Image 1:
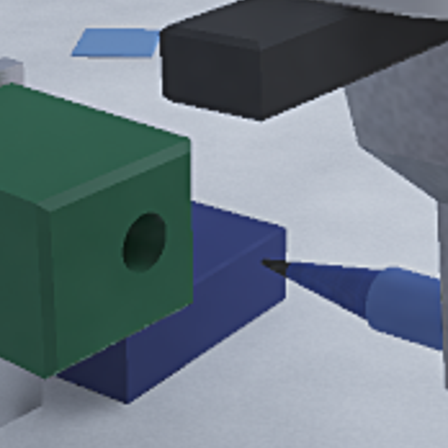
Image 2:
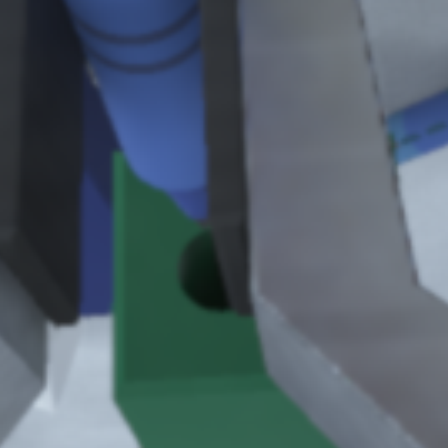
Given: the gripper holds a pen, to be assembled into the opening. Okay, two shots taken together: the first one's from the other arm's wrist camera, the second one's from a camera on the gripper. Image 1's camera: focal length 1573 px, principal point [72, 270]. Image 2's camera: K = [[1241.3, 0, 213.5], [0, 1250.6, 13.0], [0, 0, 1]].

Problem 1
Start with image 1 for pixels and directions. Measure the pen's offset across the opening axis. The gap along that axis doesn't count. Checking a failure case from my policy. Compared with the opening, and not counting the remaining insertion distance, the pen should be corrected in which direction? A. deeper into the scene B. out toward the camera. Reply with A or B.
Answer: A
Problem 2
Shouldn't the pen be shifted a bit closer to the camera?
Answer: No
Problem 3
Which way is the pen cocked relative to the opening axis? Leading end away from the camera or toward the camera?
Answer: Away
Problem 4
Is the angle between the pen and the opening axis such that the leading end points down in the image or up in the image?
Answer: Down
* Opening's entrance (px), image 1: [144, 243]
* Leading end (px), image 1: [263, 261]
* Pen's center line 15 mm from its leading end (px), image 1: [365, 292]
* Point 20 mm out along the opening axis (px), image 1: [264, 288]
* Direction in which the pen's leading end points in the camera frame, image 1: [-0.69, -0.24, 0.68]
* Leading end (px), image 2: [204, 224]
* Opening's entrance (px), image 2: [221, 268]
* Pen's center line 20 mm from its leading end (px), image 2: [176, 123]
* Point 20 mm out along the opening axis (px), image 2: [201, 181]
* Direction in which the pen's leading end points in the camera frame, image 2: [0.08, 0.47, 0.88]
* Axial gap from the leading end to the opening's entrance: 2.00 cm
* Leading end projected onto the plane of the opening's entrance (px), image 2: [224, 306]
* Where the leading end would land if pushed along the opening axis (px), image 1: [143, 217]
